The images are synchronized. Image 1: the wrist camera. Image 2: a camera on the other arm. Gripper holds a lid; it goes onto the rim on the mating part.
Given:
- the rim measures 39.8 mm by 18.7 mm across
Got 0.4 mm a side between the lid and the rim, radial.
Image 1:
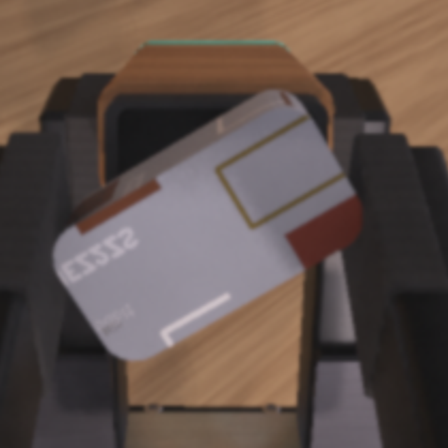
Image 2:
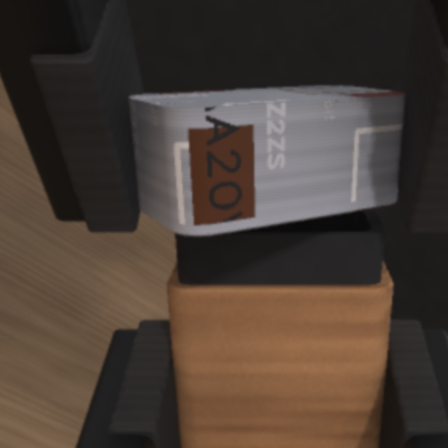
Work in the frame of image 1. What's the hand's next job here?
Turn the lid 31° clockwise, as seen from its back end. Shift the lid 1.5 mm right and 7.7 mm up in the image. Then push it straight on.

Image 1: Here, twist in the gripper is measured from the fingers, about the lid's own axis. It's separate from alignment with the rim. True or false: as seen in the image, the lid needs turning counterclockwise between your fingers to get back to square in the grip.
False

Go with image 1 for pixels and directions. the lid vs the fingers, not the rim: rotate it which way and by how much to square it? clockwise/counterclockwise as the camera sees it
clockwise, 31°
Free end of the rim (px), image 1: (216, 153)
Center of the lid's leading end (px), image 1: (207, 203)
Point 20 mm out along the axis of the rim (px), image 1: (217, 181)
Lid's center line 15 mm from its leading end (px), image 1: (207, 230)
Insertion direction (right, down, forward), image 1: [0.01, -0.19, 0.98]
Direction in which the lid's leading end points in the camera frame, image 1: [0.01, -0.19, 0.98]
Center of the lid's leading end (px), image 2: (271, 204)
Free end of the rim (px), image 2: (279, 219)
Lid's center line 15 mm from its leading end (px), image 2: (271, 119)
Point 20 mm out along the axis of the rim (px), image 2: (279, 114)
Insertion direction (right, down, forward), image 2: [0.00, 0.90, 0.43]
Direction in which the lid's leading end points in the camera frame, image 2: [0.00, 0.90, 0.43]
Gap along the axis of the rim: 5.1 mm
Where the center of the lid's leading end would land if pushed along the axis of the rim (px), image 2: (271, 231)
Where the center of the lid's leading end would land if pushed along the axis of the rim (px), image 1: (207, 196)
